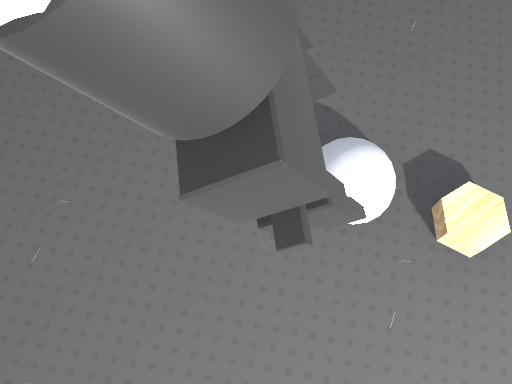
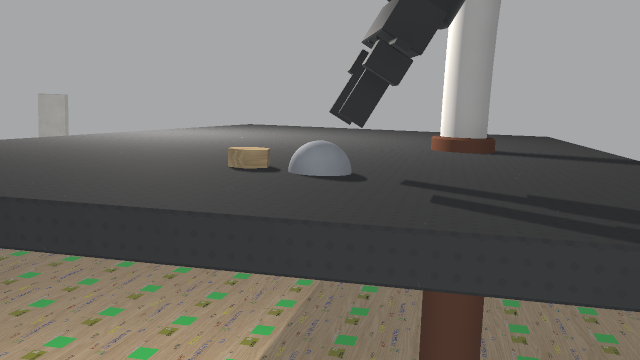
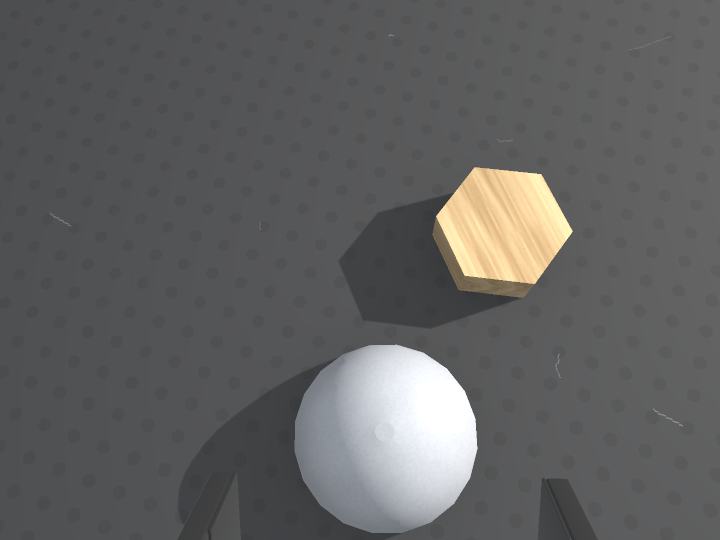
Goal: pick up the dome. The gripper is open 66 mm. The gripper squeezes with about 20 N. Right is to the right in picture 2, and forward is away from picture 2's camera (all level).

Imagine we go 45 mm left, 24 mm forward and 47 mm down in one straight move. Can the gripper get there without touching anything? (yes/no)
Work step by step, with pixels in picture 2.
Path of the gripper's tip: (344, 119) to (292, 168)
Height above the table: 46 mm to -1 mm
After 34 mm, a finger hits the dome at (332, 153).
Answer: no
